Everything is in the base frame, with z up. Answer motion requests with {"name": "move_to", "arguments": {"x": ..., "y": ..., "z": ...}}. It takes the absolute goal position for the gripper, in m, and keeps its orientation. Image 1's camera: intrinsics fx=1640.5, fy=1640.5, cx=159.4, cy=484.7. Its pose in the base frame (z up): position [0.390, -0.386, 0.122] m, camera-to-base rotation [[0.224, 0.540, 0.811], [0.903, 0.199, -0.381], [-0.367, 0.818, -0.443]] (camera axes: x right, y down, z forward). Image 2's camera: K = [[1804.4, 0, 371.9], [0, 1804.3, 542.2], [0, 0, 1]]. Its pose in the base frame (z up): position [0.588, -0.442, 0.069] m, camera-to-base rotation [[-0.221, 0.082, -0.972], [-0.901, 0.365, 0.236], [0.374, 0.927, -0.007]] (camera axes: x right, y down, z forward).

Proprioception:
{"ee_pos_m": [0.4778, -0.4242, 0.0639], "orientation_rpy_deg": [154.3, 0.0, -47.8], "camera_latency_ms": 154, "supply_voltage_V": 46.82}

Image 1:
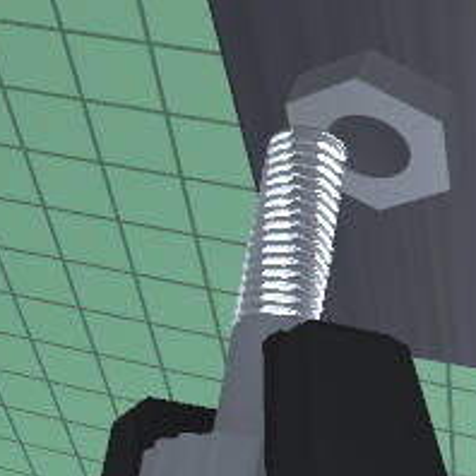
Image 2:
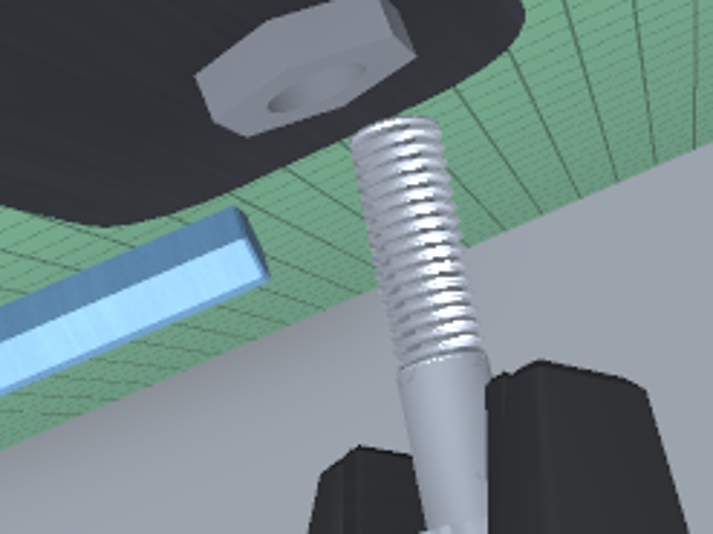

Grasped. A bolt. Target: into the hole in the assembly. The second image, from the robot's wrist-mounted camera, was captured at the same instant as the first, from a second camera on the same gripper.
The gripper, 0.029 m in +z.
{"name": "move_to", "arguments": {"x": 0.4778, "y": -0.4242, "z": 0.0929}}
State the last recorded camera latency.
154 ms
